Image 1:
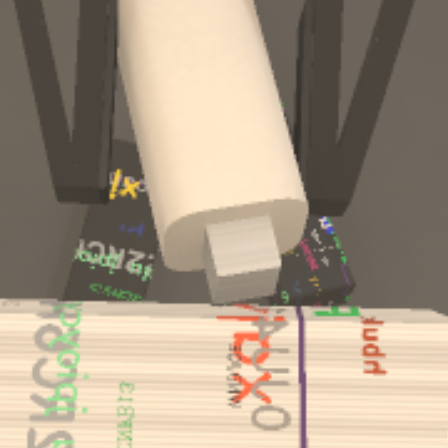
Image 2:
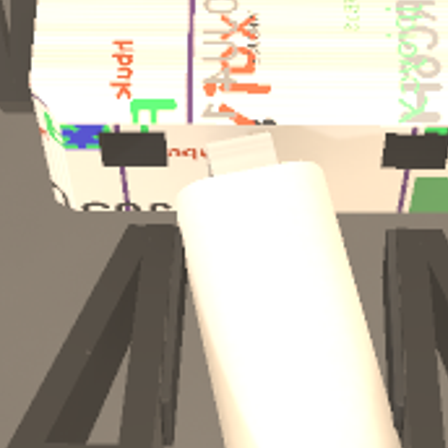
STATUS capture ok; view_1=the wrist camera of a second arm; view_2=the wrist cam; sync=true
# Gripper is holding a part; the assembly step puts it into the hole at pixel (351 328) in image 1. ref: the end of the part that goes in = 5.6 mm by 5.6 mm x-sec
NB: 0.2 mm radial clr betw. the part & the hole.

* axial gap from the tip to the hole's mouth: 2.4 mm
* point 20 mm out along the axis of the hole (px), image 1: (345, 133)
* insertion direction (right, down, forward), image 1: [-0.02, 0.92, -0.39]
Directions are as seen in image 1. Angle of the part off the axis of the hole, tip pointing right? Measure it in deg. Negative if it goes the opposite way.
12
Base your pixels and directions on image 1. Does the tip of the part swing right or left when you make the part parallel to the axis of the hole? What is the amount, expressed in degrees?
12 degrees left
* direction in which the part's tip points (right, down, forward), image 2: [-0.23, -0.85, 0.48]
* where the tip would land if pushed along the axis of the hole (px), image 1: (247, 310)
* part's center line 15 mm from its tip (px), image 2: (276, 306)
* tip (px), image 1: (247, 285)
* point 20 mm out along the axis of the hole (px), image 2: (122, 355)
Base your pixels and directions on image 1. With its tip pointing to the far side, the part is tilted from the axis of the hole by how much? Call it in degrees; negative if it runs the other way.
1
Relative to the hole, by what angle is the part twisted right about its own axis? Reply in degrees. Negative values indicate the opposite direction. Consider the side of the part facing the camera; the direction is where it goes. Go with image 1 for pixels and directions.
1
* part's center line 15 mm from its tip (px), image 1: (211, 139)
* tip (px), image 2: (238, 153)
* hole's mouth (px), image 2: (133, 149)
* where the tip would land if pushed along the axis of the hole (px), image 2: (238, 131)
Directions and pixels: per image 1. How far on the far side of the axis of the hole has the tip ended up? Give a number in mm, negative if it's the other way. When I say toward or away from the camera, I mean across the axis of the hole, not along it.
-4.1
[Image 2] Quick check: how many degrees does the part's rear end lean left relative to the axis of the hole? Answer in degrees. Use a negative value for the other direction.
-12
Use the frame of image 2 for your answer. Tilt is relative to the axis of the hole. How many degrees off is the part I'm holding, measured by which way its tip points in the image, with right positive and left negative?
-12°
